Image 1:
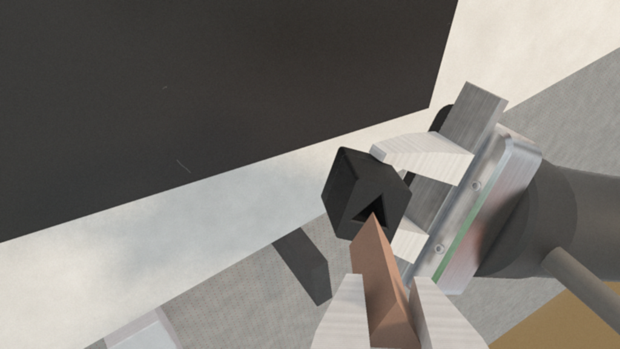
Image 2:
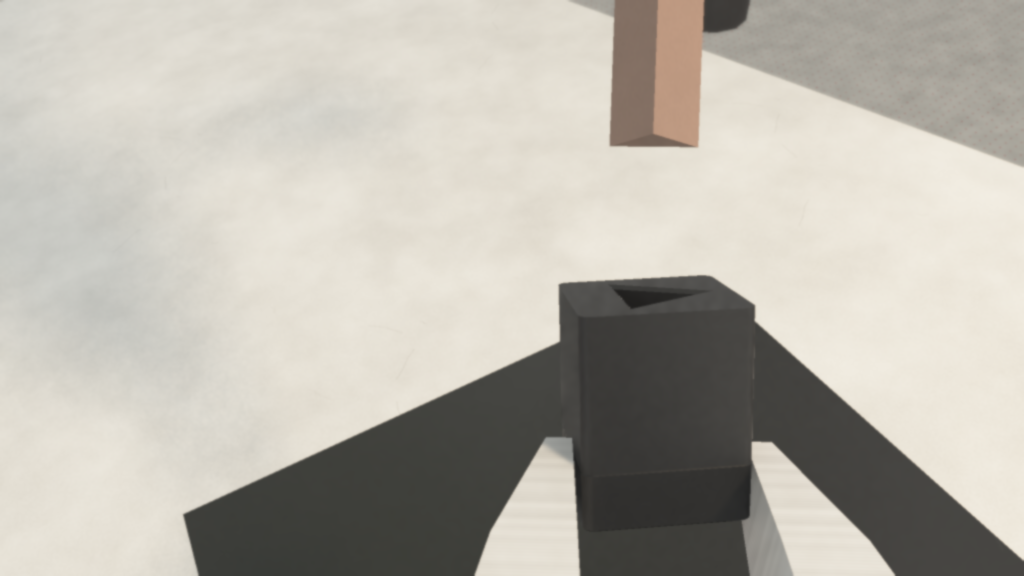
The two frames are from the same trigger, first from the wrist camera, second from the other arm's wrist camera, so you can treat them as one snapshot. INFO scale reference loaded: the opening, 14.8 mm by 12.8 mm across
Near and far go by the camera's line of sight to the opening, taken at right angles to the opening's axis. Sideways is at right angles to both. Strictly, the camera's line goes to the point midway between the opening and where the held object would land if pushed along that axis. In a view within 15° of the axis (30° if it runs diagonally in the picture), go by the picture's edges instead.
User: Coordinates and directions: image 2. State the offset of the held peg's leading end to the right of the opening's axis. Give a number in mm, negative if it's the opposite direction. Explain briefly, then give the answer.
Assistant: Leading end at x=653, y=142, opening at x=650, y=294
Gap along the axis ≈ 22.3 mm
Pushed straight in, it lands at x=653, y=281
Its miss has a component of 3.3 px to the right
Scale that way ≈ 6.44 px/mm
Offset = 3.3 / 6.44 = 0.5 mm
=> 0.5
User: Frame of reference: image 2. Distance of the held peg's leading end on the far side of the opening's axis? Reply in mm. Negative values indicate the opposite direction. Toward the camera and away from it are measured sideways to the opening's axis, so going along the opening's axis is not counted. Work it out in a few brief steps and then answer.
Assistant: Image 2: leading end at x=653, y=142, opening at x=650, y=294
Image 1: leading end at x=371, y=235, opening at x=373, y=214
Let g be the gap along the axis, d the offset away from image 2's camera, and s the offset to the right in image 2
s ≈ 0.5 mm
In image 2 it looks 23.7 mm out along the axis: 0.97 g + 0.23 d = 23.7
In image 1 it looks 5.5 mm out along the axis: 0.54 g - 0.73 d - 0.42 s = 5.5
Solving: g = 22.4 mm, d = 8.7 mm
=> 8.7
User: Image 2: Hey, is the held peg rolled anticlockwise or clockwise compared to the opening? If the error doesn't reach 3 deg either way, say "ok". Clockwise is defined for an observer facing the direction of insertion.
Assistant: Anticlockwise
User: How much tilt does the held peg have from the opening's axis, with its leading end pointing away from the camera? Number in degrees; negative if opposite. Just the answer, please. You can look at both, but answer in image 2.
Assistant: -13
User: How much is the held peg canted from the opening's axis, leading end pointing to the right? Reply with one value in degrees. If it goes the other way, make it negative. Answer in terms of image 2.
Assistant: -2
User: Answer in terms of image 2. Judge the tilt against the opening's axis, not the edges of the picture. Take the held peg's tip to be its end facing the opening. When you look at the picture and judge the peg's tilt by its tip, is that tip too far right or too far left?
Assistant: The tip is too far left.
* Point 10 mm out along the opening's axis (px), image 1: x=380, y=228
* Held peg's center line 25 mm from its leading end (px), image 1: x=378, y=268
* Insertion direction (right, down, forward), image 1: [-0.15, -0.41, 0.90]
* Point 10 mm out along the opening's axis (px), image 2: x=650, y=229
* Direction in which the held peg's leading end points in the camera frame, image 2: [-0.04, 1.00, 0.00]
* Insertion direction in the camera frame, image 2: [0.04, 0.97, 0.22]
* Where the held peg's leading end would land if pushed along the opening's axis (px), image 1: x=355, y=204
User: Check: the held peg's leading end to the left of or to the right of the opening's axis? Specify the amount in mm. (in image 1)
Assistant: 4.1 mm left
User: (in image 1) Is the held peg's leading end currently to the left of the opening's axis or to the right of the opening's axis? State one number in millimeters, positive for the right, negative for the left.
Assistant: -4.1
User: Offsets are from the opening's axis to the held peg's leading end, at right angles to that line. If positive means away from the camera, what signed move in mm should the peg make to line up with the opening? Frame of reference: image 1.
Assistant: +7.7 mm
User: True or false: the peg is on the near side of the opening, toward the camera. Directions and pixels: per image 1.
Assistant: True
